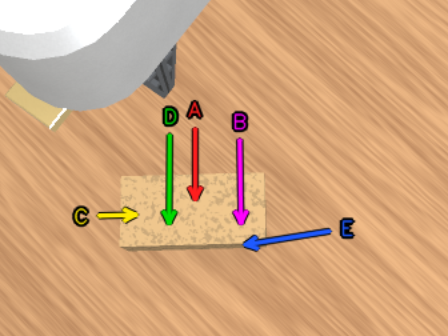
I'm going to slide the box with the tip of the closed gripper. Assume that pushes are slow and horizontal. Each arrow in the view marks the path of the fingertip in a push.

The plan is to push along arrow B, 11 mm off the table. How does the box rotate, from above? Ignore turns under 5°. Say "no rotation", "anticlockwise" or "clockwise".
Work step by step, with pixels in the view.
The push goes from (239, 140) to (241, 222).
In the view, it goes mostly down.
The center of mass is at (195, 212).
The push's line passes right of the center of mass.
Pushing down, right of the center of mass, turns it clockwise.
Answer: clockwise
